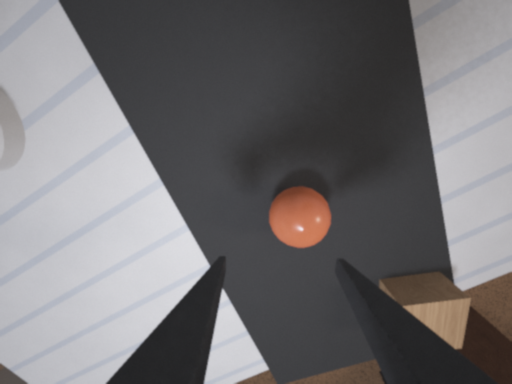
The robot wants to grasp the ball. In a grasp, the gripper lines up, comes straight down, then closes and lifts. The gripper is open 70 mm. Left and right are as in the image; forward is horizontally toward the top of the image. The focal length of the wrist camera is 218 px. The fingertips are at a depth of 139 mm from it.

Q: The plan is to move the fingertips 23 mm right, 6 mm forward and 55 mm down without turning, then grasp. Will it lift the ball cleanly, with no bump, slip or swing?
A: Yes

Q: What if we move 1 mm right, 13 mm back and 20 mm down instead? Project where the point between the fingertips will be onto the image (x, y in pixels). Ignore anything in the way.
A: [278, 261]

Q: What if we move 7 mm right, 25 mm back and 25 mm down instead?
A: [285, 270]

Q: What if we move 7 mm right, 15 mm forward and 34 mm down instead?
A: [286, 218]

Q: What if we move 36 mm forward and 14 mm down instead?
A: [280, 203]
